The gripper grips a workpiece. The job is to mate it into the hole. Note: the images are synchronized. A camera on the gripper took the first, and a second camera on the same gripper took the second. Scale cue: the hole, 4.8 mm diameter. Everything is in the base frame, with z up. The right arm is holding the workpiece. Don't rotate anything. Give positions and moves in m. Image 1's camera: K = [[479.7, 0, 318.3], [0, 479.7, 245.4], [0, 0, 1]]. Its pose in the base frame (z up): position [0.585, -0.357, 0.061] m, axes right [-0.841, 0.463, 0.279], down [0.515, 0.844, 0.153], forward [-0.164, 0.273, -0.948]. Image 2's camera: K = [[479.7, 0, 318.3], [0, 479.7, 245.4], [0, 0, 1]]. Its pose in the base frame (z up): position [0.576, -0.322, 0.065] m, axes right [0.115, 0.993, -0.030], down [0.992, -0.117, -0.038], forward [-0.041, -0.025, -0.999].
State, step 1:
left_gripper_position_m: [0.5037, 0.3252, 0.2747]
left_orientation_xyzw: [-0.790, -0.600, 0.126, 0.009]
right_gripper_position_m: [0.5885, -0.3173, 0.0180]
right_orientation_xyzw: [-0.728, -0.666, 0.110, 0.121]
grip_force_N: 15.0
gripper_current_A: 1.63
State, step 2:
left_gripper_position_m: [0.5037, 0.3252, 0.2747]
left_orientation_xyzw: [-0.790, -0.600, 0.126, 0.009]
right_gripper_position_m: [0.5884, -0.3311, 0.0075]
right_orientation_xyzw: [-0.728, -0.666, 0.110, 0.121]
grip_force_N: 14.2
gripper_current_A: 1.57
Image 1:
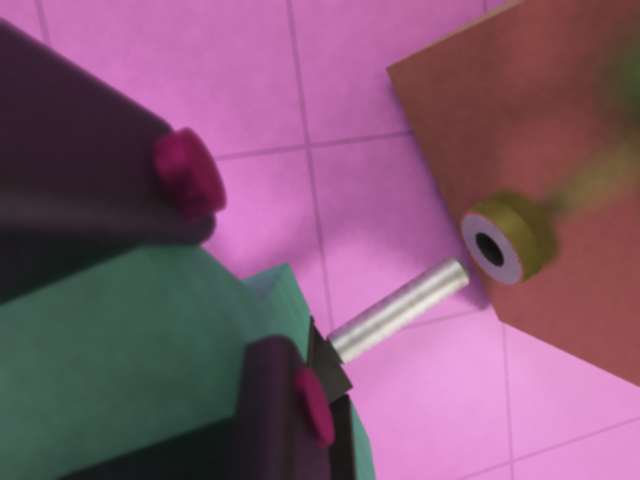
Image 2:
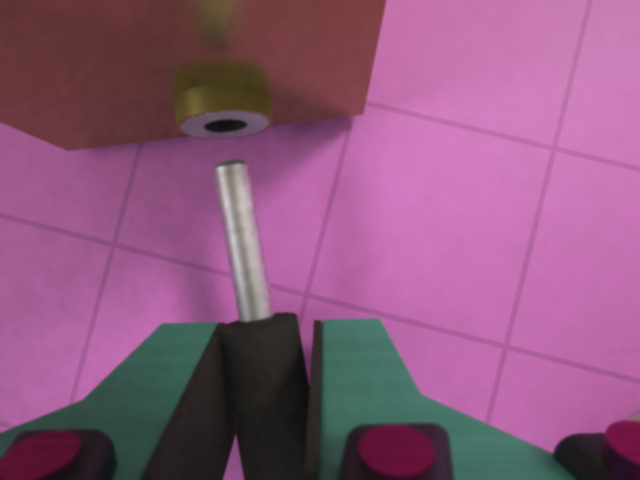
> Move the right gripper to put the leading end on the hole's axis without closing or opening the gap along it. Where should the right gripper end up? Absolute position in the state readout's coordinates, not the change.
[0.5884, -0.3311, 0.0076]
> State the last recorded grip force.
14.2 N
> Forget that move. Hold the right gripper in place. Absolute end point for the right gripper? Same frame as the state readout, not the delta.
[0.5884, -0.3311, 0.0075]
